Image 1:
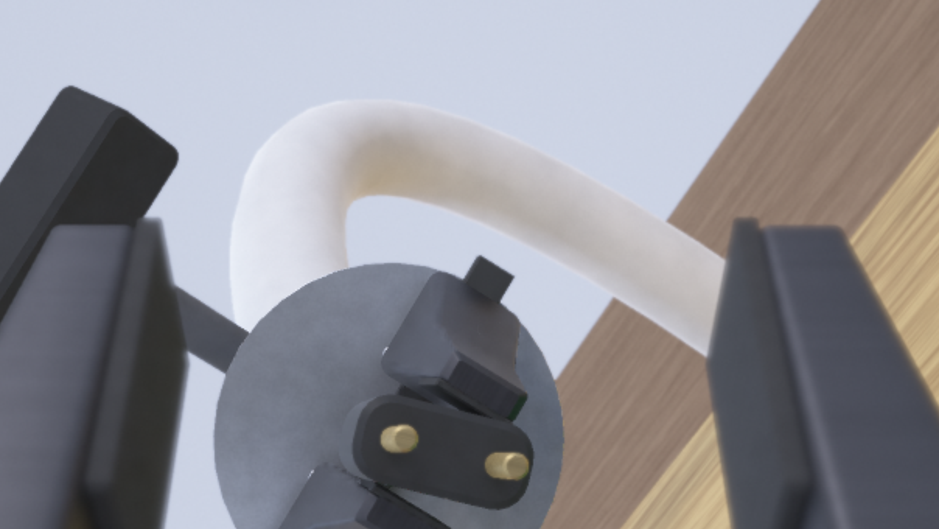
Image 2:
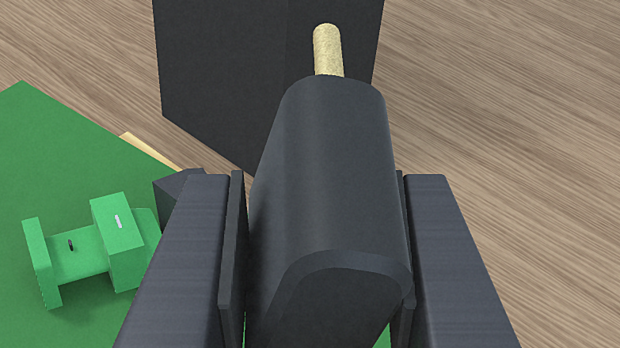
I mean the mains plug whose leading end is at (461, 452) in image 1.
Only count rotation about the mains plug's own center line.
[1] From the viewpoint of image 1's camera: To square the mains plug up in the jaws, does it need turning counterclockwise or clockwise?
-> clockwise
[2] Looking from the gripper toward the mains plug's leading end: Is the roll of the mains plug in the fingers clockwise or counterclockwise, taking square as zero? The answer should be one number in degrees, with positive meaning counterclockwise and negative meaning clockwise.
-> -17
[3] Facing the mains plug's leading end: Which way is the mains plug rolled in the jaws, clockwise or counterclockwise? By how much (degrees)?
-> 17° counterclockwise
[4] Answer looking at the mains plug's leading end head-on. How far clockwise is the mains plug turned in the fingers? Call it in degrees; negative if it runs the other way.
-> -17
